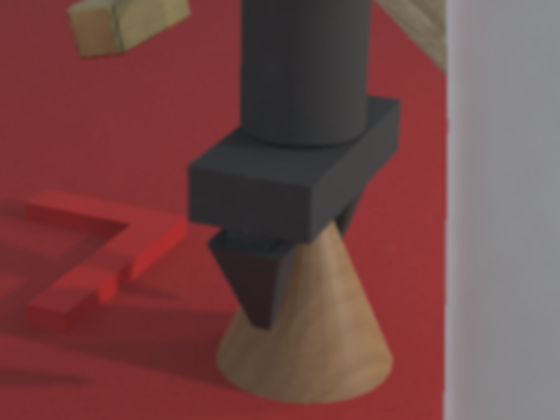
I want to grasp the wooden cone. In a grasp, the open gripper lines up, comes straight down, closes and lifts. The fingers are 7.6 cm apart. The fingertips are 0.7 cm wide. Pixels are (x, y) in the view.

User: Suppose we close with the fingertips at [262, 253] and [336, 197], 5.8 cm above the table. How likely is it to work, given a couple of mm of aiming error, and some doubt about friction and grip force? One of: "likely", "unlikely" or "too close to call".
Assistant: unlikely
